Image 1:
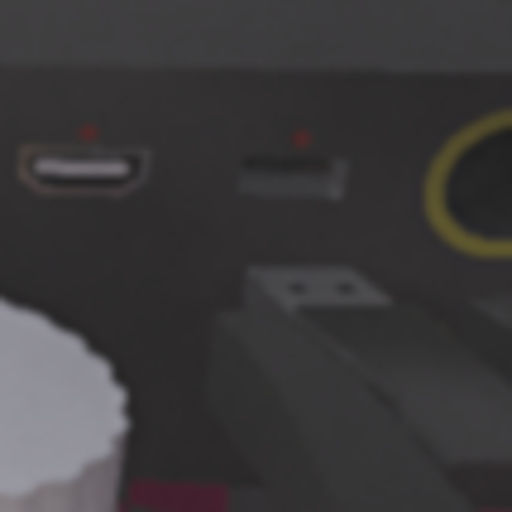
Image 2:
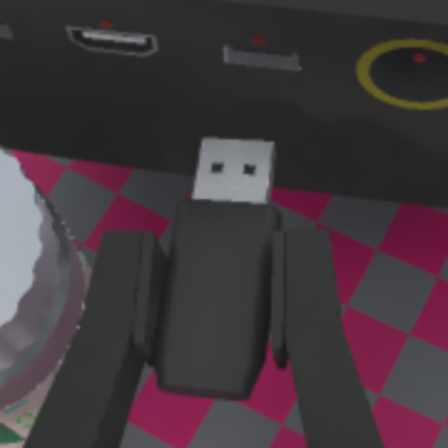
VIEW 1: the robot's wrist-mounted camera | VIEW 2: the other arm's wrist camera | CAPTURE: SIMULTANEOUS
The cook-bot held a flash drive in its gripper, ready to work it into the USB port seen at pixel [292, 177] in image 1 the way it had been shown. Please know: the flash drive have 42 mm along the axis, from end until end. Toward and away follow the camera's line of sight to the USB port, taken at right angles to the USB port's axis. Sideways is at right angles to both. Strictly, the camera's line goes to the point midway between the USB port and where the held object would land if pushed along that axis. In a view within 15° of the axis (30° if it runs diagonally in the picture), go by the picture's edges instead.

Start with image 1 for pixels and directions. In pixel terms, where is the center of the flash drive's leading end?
(295, 284)

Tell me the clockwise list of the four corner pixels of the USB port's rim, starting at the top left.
(243, 157), (349, 160), (341, 197), (237, 193)

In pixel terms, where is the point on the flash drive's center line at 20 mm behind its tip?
(383, 365)

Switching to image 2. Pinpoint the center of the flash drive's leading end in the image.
(239, 145)

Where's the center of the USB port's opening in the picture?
(261, 58)

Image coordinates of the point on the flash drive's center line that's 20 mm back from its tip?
(223, 255)

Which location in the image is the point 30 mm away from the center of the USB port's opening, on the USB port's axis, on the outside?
(225, 224)

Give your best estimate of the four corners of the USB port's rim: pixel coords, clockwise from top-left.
(222, 45), (298, 53), (299, 71), (225, 62)

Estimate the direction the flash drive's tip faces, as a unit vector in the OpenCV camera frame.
[0.11, -0.82, 0.56]

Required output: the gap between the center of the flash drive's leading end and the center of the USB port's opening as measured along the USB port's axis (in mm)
11.2

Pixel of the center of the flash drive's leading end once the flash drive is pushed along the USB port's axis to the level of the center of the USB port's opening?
(251, 89)

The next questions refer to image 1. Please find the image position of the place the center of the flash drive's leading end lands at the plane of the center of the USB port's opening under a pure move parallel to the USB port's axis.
(260, 246)

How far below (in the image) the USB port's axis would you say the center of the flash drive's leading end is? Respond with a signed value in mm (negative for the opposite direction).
8.7

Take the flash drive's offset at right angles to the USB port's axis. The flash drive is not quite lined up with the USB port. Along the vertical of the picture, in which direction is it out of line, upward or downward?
Downward

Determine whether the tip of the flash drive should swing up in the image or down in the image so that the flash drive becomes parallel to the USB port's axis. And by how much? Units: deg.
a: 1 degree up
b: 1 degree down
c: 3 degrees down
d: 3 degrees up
d

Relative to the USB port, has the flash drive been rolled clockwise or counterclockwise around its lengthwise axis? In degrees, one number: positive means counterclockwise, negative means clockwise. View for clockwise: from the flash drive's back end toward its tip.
2

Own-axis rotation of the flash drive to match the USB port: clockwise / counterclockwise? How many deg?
2 degrees clockwise

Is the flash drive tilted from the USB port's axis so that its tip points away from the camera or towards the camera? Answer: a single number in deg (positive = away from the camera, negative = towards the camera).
-2

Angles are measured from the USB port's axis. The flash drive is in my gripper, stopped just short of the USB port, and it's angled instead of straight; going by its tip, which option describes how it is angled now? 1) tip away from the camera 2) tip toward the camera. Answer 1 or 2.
2

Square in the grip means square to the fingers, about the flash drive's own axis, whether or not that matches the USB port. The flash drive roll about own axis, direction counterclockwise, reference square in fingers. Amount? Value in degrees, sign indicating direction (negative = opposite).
0
